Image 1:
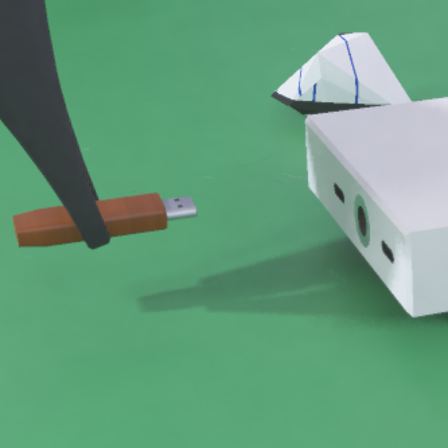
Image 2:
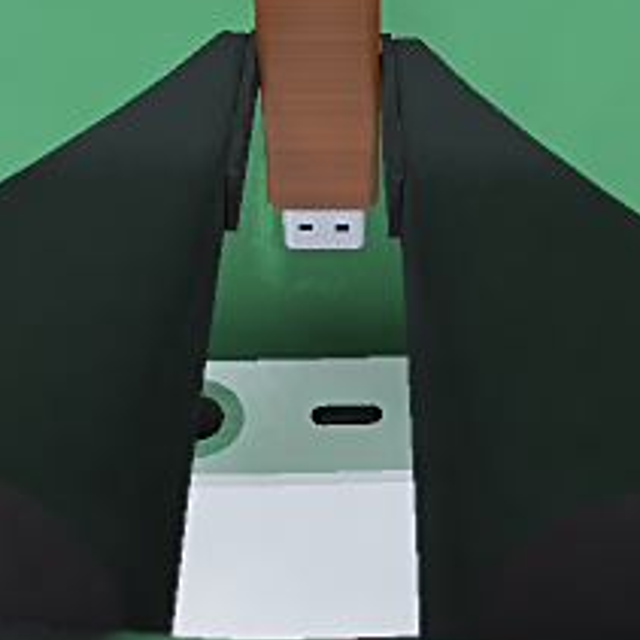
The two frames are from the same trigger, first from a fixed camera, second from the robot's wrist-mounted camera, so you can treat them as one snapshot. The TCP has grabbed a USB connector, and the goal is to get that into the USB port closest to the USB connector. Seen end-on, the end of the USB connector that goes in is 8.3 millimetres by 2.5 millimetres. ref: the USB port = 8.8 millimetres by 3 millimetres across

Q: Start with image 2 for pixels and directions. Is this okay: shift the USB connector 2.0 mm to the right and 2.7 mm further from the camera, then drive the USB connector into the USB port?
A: Not yet. Turn the USB connector 2 deg anticlockwise, as seen from its rear end. Then make that move, and push it straight in.
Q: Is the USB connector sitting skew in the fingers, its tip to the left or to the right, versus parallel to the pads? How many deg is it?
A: Right, 3 deg
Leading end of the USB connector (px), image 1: (193, 206)
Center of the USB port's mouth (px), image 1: (339, 192)
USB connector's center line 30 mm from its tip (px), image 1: (59, 225)
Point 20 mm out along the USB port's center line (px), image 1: (255, 204)
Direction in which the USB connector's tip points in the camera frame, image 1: [0.95, -0.17, 0.27]
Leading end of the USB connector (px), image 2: (324, 240)
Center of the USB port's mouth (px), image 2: (346, 414)
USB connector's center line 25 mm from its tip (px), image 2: (319, 48)
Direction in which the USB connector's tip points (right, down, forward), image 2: [0.02, 0.77, 0.64]
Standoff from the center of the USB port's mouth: 34.7 mm
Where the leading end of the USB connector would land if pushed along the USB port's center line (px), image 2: (330, 432)
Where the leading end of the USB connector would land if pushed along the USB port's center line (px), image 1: (341, 185)
